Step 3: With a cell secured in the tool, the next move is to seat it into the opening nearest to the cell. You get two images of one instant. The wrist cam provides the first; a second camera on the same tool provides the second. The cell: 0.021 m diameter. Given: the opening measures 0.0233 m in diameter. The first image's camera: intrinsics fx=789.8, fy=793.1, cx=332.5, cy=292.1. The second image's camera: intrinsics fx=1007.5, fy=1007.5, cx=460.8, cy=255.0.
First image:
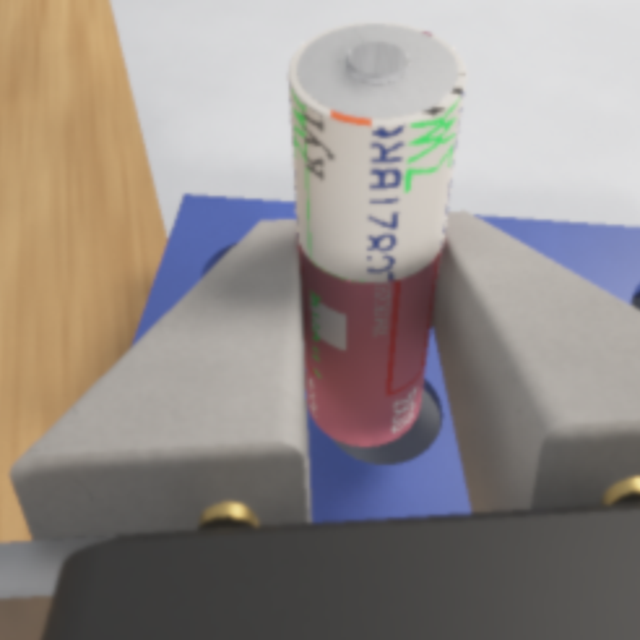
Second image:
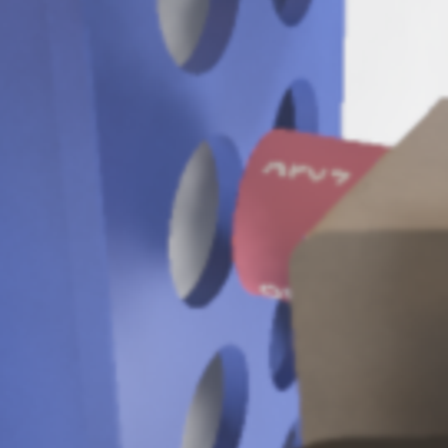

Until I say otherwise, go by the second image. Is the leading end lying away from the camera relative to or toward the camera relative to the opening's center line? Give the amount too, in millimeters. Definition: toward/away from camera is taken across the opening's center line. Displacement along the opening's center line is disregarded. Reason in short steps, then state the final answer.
The second image: leading end at (264, 211), opening at (210, 222)
The first image: leading end at (363, 396), opening at (383, 411)
Let g be the gap along the axis, d the offset away from the second image's camera, and s the offset downward in the second image
s ≈ -2.3 mm
In the second image it looks 6.3 mm out along the axis: 0.92 g + 0.39 d = 6.3
In the first image it looks 2.3 mm out along the axis: 0.53 g + 0.77 d - 0.35 s = 2.3
Solving: g = 8.5 mm, d = -3.9 mm
Answer: toward, 3.9 mm
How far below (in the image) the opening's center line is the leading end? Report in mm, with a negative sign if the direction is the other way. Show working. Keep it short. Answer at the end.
Leading end at (264, 211), opening at (210, 222)
Gap along the axis ≈ 8.6 mm
Pushed straight in, it lands at (201, 202)
Its miss has a component of 18.0 px up in the image
Scale that way ≈ 7.73 px/mm
Offset = 18.0 / 7.73 = 2.3 mm
Answer: -2.3
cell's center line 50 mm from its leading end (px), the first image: (372, 194)
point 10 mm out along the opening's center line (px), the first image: (385, 382)
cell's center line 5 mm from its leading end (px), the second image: (302, 217)
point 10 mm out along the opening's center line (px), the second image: (283, 233)
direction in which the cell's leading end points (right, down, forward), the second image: [-0.98, -0.15, 0.16]
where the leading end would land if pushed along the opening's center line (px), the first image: (362, 421)
